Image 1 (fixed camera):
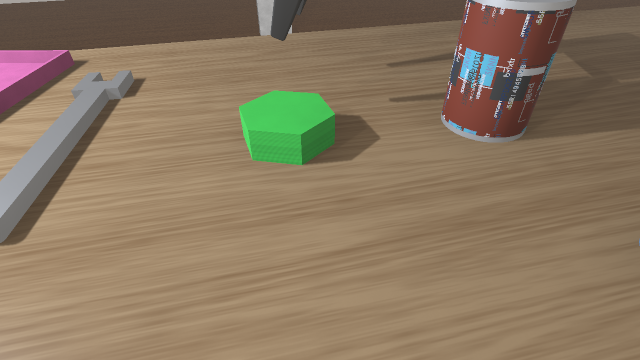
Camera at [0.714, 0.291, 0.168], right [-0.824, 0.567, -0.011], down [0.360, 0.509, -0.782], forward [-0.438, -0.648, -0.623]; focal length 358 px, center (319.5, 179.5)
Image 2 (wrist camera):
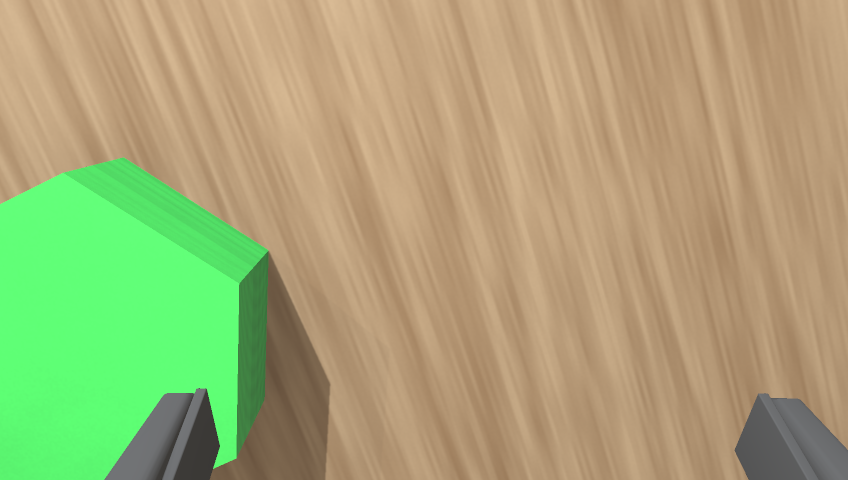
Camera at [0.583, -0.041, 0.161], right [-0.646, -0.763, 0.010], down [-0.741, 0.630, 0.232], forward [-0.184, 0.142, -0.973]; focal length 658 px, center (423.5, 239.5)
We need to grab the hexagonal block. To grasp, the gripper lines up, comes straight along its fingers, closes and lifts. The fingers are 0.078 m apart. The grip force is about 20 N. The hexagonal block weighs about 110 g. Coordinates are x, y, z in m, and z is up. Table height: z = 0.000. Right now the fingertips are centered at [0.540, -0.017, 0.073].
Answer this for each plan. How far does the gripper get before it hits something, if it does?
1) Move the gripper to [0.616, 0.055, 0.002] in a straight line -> About 0.078 m
